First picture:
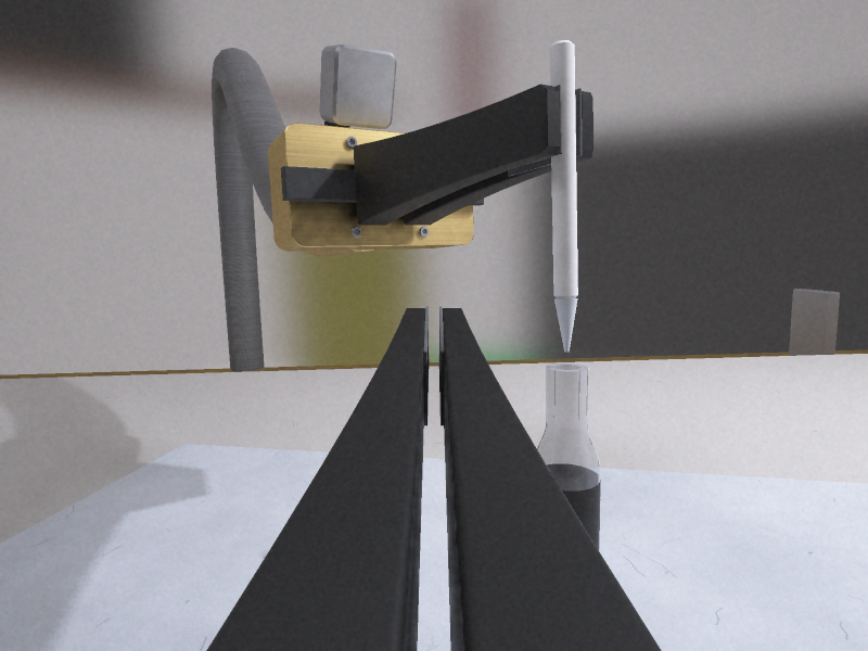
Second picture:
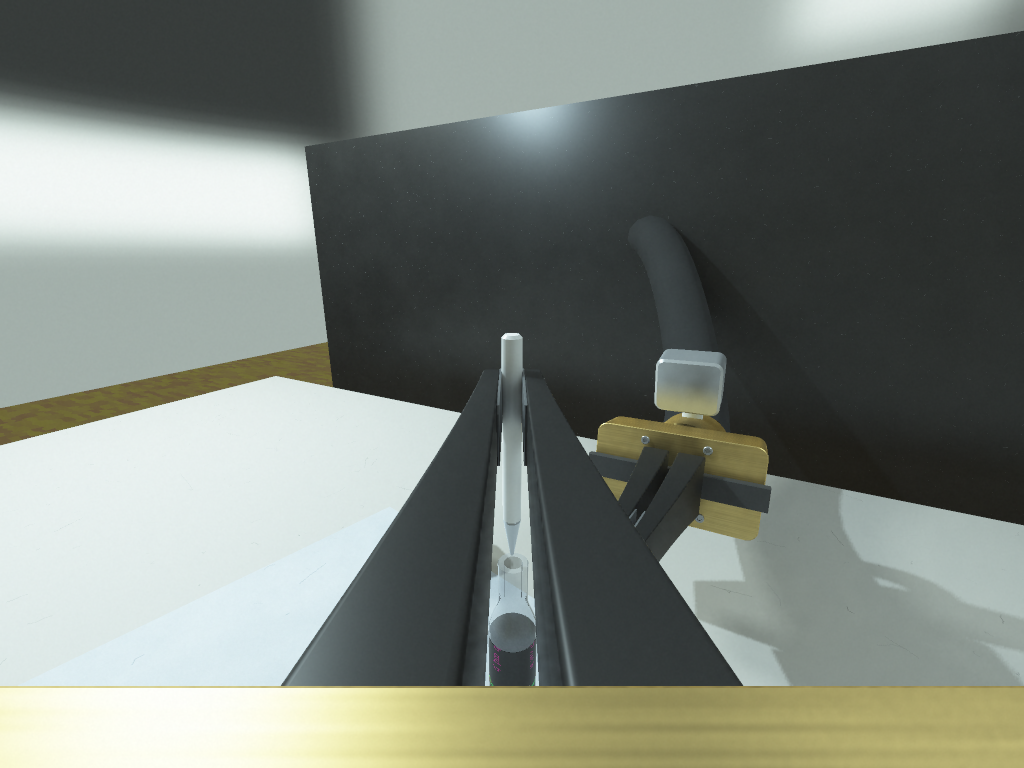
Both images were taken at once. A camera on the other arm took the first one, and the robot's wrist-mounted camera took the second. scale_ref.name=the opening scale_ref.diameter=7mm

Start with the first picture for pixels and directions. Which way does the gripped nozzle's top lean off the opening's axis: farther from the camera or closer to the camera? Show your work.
Leading end at (566, 351)
50 mm back along its center line: (563, 171)
If it were straight, that would be at (568, 169)
The difference has a component of 0.8 px farther from the camera
At about 0.51 px/mm, that's 0.8 / 0.51 = 1.6 mm
Its top leans asin(1.6 / 50) = 2° that way, so its leading end points closer to the camera
Answer: Farther
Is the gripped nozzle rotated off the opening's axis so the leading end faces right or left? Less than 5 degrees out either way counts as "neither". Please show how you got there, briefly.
Leading end at (566, 351)
50 mm back along its center line: (563, 171)
If it were straight, that would be at (568, 169)
The difference has a component of 4.6 px left
At about 3.79 px/mm, that's 4.6 / 3.79 = 1.2 mm
Its top leans asin(1.2 / 50) = 1° that way, so its leading end points right
Answer: neither
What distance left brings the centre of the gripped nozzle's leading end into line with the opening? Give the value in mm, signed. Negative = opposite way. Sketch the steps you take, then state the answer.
Leading end at (566, 351), opening at (567, 367)
Gap along the axis ≈ 4.3 mm
Pushed straight in, it lands at (566, 366)
Its miss has a component of 0.4 px left
Scale that way ≈ 3.63 px/mm
Offset = 0.4 / 3.63 = 0.1 mm
Answer: -0.1
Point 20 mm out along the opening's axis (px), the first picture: (567, 296)
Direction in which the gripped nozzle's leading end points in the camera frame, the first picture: [0.04, 0.99, 0.10]
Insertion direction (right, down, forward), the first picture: [0.03, 0.99, 0.14]
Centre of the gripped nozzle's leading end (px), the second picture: (511, 554)
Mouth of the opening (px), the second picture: (513, 562)
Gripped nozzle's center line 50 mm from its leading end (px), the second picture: (511, 431)
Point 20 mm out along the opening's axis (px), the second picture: (513, 516)
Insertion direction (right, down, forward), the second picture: [0.00, 0.96, 0.28]
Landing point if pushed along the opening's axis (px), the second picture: (511, 563)
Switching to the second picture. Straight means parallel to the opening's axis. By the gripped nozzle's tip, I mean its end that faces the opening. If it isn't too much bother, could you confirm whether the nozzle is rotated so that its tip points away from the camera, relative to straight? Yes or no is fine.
Yes
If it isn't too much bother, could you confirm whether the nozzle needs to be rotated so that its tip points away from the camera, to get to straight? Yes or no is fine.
No
